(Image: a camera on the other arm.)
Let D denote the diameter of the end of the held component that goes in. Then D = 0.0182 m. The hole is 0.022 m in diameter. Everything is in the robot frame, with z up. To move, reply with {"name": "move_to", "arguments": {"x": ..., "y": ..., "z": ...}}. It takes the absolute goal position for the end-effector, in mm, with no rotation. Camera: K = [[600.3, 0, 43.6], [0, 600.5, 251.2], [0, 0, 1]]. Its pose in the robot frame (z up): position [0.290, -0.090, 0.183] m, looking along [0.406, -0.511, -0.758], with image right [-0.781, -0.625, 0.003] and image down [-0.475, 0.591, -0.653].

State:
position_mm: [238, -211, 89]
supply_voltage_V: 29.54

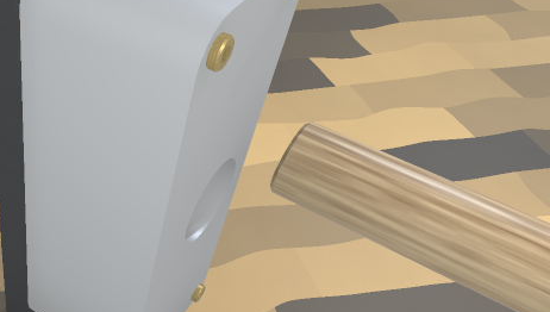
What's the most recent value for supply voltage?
29.54 V
